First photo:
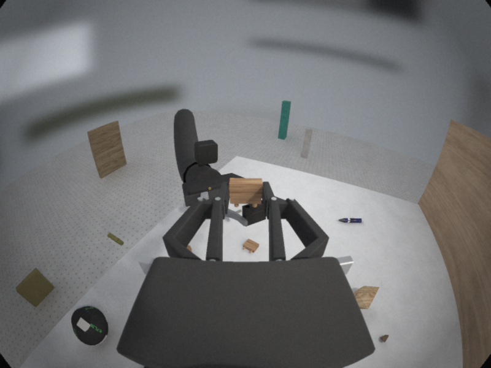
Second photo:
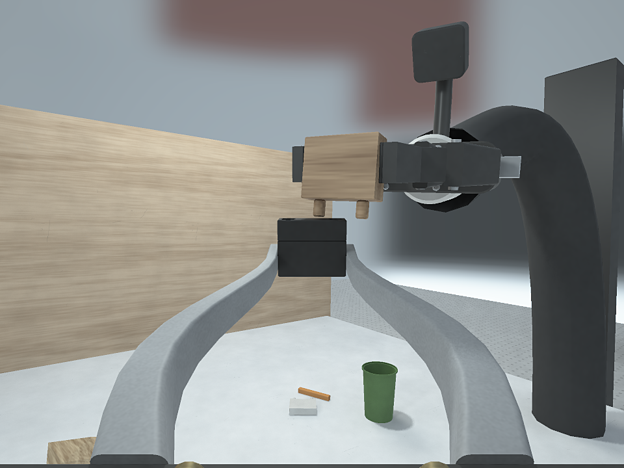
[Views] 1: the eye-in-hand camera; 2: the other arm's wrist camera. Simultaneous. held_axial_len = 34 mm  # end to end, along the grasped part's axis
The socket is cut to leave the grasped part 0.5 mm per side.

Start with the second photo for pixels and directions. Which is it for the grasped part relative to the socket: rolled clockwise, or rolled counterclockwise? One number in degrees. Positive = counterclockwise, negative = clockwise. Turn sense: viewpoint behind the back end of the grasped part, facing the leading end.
-29.7

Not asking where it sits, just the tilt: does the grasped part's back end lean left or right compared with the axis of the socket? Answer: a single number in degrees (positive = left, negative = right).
-3.7

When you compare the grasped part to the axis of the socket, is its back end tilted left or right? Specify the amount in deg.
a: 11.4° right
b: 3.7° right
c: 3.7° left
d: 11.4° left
b

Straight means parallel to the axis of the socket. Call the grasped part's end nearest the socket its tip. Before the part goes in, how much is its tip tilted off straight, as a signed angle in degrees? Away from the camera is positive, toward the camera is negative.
-8.6°

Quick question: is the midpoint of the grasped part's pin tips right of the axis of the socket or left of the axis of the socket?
right

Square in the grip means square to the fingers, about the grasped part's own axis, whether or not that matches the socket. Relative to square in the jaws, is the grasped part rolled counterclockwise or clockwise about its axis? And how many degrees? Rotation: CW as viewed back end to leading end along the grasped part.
clockwise, 0.1°
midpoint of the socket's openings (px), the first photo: (254, 204)
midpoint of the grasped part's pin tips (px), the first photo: (245, 206)
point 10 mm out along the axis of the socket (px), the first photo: (254, 196)
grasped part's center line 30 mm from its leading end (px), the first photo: (245, 183)
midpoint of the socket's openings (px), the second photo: (311, 219)
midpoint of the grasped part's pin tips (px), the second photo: (339, 217)
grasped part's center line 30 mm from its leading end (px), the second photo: (344, 146)
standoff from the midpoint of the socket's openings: 1 mm
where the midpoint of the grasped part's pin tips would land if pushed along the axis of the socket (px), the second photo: (339, 219)
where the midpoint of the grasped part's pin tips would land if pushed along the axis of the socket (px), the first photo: (245, 206)
